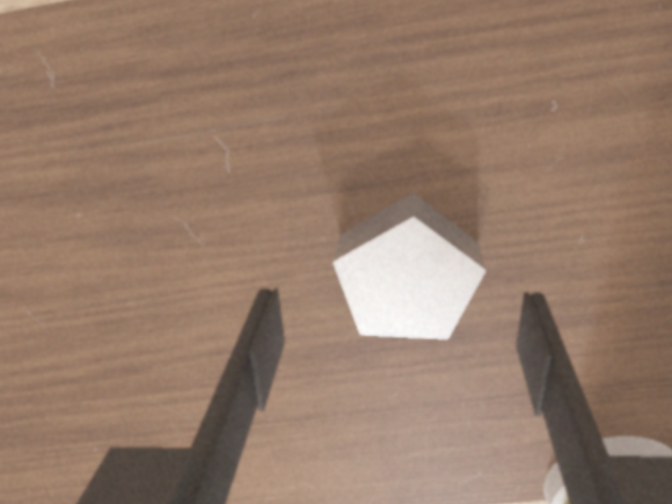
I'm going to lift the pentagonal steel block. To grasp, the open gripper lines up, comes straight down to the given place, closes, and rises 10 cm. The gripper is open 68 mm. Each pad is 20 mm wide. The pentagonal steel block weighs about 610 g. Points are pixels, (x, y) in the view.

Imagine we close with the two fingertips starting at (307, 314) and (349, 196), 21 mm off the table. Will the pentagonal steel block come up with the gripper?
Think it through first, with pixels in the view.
Way in: clear.
The fingers overlap it by 4 mm from their tips.
They only catch its edge, so the first finger pushes it aside.
Answer: No
